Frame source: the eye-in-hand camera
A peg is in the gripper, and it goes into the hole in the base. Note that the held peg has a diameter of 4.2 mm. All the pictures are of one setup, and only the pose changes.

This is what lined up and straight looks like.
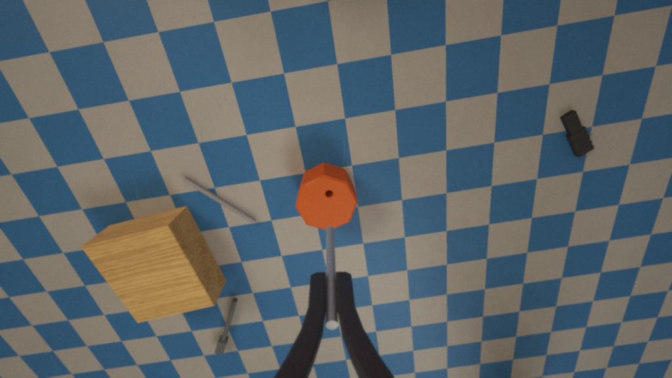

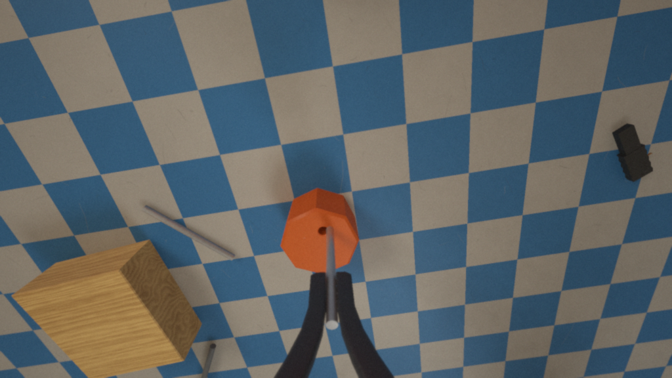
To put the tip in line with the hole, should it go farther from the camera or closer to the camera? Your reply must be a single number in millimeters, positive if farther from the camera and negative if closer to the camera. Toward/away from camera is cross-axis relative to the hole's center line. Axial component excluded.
1
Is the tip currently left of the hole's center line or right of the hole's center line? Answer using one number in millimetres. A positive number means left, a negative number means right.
-4
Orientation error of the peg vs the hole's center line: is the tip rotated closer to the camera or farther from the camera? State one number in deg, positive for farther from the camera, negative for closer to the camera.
0
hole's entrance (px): [323, 231]
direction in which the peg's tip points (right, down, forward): [-0.03, -0.40, 0.92]
